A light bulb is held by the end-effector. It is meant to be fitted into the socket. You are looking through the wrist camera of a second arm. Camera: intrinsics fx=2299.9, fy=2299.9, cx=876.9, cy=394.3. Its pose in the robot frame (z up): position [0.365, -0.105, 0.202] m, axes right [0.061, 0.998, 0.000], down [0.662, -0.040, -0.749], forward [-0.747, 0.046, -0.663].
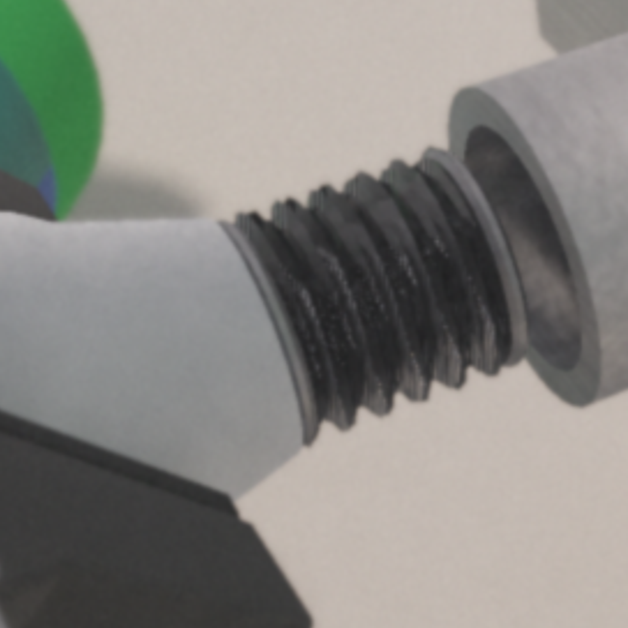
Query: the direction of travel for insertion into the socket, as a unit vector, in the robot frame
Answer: [-0.49, 0.87, 0.00]

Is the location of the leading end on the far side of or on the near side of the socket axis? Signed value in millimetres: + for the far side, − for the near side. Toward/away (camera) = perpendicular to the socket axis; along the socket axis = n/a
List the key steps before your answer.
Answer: Leading end at [481, 255], socket at [521, 249]
Gap along the axis ≈ 1.9 mm
Pushed straight in, it lands at [510, 245]
Its miss has a component of 9.1 px to the far side
Scale that way ≈ 5.01 px/mm
Offset = 9.1 / 5.01 = 1.8 mm
So: 1.8

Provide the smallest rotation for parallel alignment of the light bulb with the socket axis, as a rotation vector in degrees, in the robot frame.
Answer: [0, 0, 0]

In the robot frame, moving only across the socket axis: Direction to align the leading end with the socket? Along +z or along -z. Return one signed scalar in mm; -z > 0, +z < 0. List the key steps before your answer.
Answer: Move toward the bottom of the picture ≈ 0.5 mm, along [0.55, 0.31, -0.77]
Move to the far side ≈ -1.8 mm, along [-0.68, -0.38, -0.63]
z: 0.5 × -0.77 + -1.8 × -0.63 = 0.7 mm
So: -0.7
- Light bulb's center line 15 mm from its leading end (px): [234, 343]
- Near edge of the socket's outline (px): [559, 236]
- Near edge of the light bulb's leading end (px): [512, 244]
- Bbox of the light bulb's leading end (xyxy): [431, 146, 532, 363]
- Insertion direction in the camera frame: [0.84, -0.36, 0.40]
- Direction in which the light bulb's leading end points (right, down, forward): [0.84, -0.35, 0.40]
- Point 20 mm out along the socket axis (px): [188, 371]
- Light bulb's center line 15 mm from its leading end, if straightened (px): [235, 345]
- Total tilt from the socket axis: 0°
